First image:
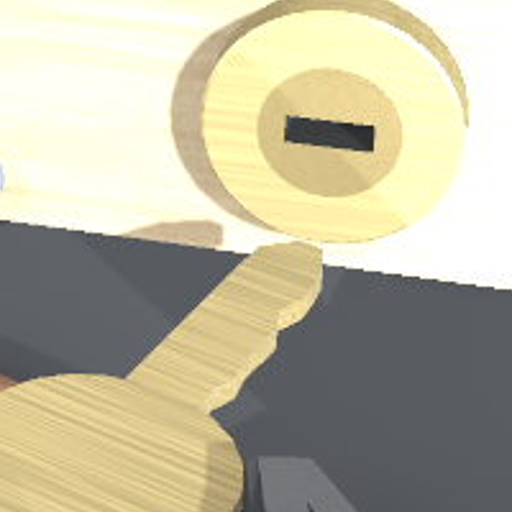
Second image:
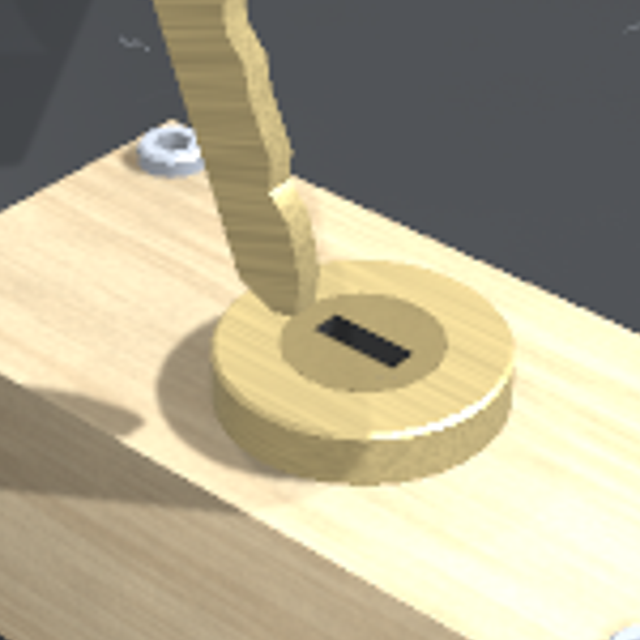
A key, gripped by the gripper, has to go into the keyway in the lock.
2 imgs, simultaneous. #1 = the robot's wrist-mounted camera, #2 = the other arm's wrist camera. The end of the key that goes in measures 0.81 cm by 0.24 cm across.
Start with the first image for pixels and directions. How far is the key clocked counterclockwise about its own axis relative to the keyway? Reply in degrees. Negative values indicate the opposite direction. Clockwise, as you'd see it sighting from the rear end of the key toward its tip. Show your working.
Across its tip, its midline runs from (298, 250) to (321, 258)
Matched to the keyway, that would run from (298, 250) to (321, 258)
So it's rolled about 0°
Answer: 0
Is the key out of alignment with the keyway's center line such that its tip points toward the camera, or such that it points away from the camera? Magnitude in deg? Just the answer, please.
Toward, 5°
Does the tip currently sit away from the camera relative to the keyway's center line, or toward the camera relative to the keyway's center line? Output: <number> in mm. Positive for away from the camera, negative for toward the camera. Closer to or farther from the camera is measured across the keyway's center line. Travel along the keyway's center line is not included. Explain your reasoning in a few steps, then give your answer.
The first image: tip at (310, 254), keyway at (329, 134)
The second image: tip at (294, 308), keyway at (363, 341)
Let g be the gap along the axis, d the offset away from the first image's camera, and s the offset to the right in the first image
s ≈ 1.3 mm
In the first image it looks 11.5 mm out along the axis: 0.5 g + 0.87 d - 0.01 s = 11.5
In the second image it looks 2.5 mm out along the axis: 0.81 g - 0.39 d - 0.44 s = 2.5
Solving: g = 8.0 mm, d = 8.7 mm
Answer: 8.7
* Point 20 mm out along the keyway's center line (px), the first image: (297, 243)
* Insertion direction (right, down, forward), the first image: [0.25, -0.55, 0.80]
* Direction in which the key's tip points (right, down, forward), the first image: [0.55, -0.50, 0.66]
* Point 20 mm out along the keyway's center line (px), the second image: (368, 136)
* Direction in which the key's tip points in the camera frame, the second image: [0.24, 0.91, 0.35]
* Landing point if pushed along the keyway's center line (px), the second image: (294, 389)
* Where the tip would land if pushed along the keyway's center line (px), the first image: (321, 210)
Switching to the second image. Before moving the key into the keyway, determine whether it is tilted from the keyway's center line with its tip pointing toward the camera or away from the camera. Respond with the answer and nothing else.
Toward
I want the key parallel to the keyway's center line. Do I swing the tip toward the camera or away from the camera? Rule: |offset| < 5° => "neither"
Away
